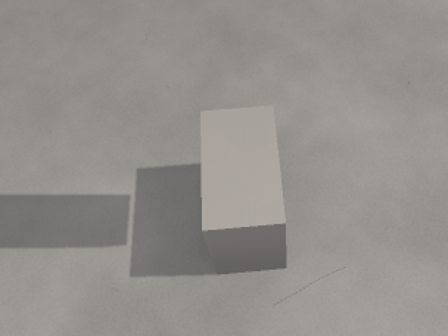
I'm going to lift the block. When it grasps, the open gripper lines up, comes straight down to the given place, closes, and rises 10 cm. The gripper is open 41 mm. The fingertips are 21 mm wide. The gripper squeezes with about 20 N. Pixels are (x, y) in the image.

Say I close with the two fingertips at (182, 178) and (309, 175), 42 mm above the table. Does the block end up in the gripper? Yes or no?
No
